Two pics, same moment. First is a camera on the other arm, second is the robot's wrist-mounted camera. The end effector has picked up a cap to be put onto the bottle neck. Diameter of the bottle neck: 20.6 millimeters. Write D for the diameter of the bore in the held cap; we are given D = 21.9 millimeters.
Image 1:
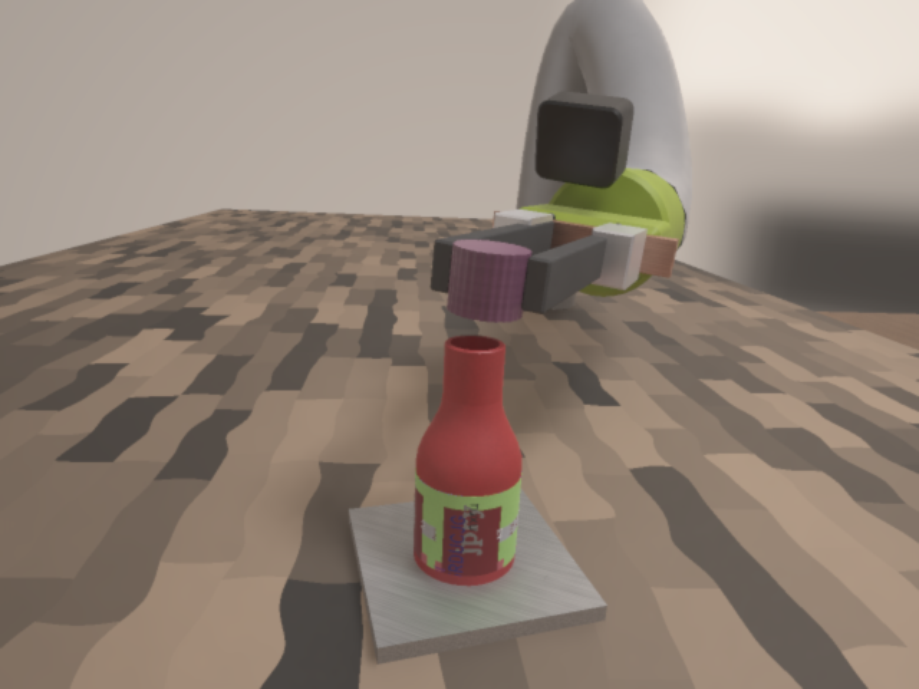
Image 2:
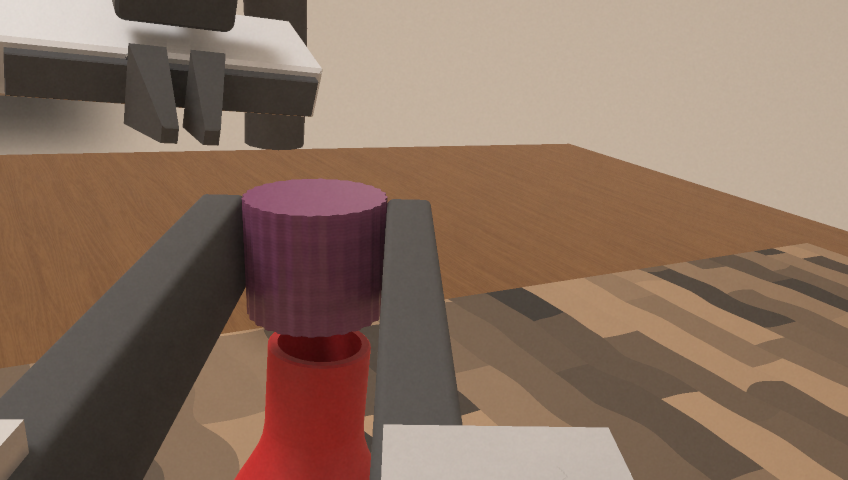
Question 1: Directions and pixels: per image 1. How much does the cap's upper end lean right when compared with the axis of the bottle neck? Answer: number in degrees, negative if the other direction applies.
3.6
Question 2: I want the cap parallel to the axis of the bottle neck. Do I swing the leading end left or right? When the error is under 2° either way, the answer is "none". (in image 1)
Right
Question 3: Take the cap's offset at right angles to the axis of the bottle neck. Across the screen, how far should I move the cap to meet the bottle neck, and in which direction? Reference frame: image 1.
3 mm to the left
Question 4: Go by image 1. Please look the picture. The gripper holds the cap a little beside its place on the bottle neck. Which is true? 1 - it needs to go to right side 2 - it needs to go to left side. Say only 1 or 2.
2
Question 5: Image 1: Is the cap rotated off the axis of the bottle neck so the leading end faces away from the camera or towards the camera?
Away
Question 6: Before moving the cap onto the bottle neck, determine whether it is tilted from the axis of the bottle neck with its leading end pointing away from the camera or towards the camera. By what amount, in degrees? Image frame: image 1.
Away, 1.7°
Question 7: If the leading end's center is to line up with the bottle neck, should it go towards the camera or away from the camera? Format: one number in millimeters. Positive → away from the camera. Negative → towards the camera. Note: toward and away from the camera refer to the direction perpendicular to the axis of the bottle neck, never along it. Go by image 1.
-5
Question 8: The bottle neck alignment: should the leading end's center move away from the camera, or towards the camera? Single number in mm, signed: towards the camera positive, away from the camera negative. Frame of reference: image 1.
5
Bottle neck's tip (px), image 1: (475, 343)
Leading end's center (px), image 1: (484, 311)
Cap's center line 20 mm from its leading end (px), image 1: (491, 252)
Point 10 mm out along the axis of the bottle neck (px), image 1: (476, 314)
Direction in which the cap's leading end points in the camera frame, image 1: [-0.11, 0.94, 0.31]
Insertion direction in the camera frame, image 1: [-0.04, 0.96, 0.29]
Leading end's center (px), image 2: (317, 307)
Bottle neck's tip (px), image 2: (319, 341)
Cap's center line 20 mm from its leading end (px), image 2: (315, 206)
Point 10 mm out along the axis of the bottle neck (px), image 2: (322, 296)
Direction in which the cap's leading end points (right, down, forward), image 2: [-0.04, 0.95, 0.32]
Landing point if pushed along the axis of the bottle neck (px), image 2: (314, 354)
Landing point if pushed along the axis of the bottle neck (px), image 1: (483, 339)
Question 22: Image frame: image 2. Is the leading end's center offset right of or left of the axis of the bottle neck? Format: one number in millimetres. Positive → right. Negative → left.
-1
